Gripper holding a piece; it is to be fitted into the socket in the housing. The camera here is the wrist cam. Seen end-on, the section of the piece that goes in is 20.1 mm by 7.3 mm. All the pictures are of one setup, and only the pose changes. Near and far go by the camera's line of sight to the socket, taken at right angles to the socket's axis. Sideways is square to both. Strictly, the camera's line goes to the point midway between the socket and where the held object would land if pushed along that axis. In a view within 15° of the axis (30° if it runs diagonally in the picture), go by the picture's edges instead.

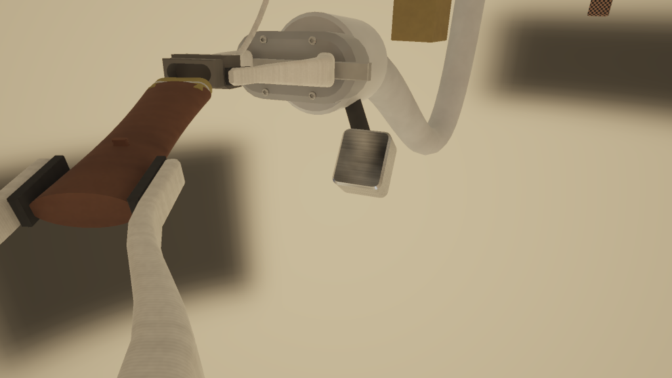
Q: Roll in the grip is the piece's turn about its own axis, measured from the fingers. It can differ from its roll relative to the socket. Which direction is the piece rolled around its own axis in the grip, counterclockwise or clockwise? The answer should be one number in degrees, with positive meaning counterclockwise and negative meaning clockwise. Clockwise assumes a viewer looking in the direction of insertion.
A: 0
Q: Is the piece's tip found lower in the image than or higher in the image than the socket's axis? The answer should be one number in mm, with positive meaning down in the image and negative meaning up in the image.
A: 5
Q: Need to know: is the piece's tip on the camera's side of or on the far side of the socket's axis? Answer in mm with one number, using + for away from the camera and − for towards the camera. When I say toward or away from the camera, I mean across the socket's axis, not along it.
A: -13
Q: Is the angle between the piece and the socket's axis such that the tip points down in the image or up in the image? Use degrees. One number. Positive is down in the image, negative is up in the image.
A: -17
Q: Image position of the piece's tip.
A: (184, 87)
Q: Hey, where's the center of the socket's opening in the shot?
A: (188, 73)
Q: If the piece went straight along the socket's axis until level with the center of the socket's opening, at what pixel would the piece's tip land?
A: (219, 81)

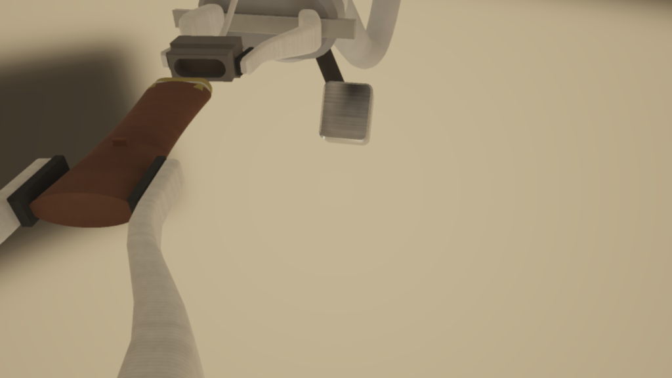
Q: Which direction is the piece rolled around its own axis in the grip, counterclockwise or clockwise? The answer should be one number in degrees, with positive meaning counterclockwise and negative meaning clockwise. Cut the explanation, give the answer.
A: 0
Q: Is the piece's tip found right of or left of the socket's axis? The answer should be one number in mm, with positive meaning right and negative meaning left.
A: 0
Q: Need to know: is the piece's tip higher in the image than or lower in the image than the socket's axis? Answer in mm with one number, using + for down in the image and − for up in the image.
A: 0
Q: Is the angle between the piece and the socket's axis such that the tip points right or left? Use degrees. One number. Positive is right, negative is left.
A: 0
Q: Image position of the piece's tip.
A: (184, 87)
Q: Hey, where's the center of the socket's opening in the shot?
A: (199, 68)
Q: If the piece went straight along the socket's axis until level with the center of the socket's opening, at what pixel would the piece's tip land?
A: (199, 68)

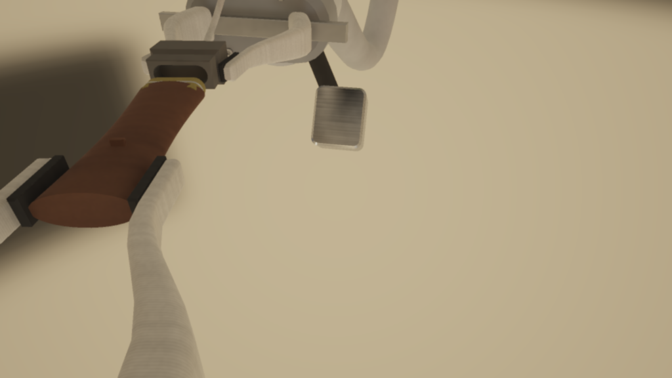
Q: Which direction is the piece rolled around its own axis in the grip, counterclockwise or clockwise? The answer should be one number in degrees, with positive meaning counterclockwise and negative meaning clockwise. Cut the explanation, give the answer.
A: 0
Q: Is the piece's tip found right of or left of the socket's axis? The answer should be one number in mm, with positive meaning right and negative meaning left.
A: 3
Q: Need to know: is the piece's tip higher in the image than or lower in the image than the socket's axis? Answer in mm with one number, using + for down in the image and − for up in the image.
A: 0
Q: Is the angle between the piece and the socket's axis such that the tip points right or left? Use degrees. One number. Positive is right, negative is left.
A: -2
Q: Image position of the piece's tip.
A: (177, 87)
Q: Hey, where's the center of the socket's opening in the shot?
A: (180, 75)
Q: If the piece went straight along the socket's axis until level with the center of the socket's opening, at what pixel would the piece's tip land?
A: (187, 75)

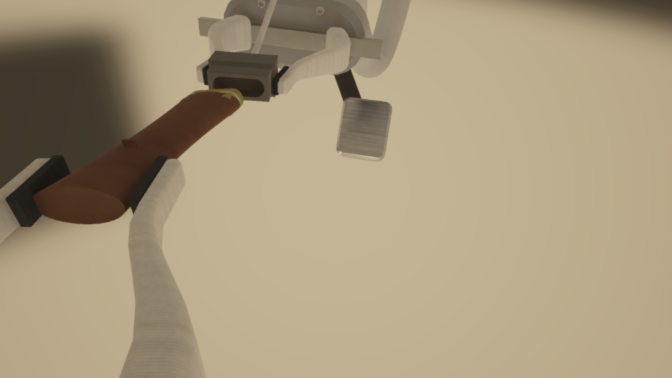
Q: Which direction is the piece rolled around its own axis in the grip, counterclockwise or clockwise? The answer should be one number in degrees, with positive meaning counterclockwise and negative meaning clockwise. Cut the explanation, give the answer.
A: 7
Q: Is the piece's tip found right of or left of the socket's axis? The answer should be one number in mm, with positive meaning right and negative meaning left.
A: -4
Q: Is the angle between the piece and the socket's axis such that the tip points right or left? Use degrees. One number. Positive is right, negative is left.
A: 11
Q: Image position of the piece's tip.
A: (217, 98)
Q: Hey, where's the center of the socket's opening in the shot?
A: (238, 87)
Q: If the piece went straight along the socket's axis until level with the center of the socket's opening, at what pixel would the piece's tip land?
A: (227, 82)

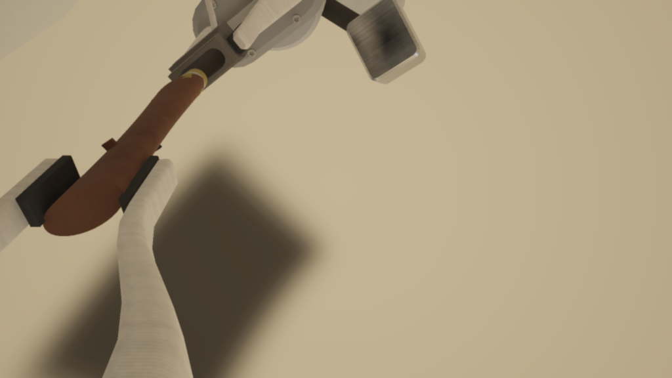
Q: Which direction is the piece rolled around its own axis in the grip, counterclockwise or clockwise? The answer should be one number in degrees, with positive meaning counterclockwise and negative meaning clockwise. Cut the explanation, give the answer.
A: 32
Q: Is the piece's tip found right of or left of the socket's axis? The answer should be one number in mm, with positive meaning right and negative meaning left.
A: -5
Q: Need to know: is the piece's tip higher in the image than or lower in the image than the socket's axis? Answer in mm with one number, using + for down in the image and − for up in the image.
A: 4
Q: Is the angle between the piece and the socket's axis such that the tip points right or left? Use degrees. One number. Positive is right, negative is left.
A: 4
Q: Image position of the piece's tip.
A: (183, 87)
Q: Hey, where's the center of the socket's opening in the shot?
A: (201, 69)
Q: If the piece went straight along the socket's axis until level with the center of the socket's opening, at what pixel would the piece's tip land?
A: (189, 80)

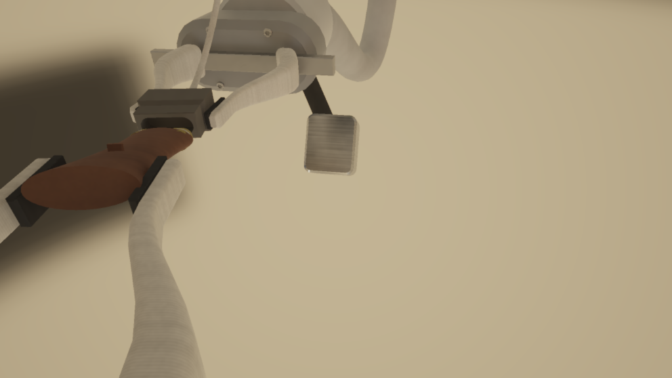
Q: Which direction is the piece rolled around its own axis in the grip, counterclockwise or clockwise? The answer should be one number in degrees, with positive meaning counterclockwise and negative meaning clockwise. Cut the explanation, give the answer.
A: 1
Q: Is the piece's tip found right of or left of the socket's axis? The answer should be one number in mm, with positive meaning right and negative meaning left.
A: 2
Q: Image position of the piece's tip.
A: (165, 137)
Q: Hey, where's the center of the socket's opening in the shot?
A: (167, 126)
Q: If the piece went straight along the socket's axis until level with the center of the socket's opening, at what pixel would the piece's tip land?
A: (173, 126)

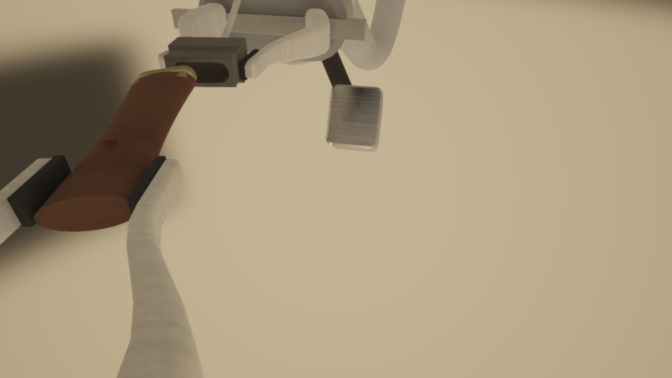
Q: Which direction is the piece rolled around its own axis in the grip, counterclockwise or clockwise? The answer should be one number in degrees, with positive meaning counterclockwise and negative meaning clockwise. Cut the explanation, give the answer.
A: 8
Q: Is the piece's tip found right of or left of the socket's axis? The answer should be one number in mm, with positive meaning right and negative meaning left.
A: -9
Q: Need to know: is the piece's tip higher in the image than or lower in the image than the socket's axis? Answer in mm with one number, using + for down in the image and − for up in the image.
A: -1
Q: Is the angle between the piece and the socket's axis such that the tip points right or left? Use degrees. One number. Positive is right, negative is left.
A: -4
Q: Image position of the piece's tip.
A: (168, 77)
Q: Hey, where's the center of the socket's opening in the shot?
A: (200, 72)
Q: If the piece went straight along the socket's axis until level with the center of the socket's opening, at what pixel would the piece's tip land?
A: (174, 71)

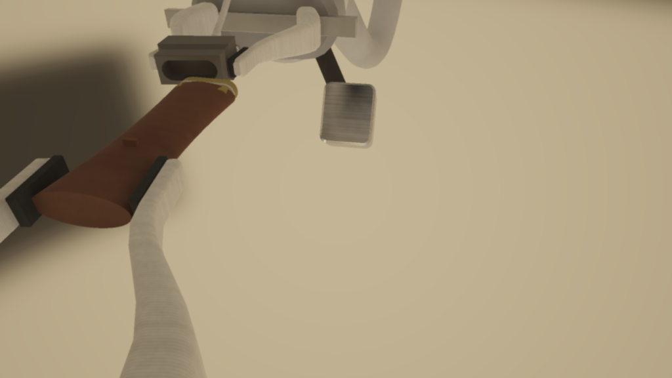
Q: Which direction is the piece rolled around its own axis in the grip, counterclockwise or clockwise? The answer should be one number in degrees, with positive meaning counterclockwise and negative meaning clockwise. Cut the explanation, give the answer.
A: -1
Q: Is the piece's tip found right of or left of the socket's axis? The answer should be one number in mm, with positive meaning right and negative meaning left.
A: 10
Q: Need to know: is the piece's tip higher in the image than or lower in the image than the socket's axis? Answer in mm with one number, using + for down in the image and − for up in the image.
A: 3
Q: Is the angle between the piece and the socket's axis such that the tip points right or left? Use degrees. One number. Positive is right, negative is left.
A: 8
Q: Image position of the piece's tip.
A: (211, 87)
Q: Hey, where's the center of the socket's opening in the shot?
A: (189, 70)
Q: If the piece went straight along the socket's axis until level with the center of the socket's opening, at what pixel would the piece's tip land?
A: (217, 78)
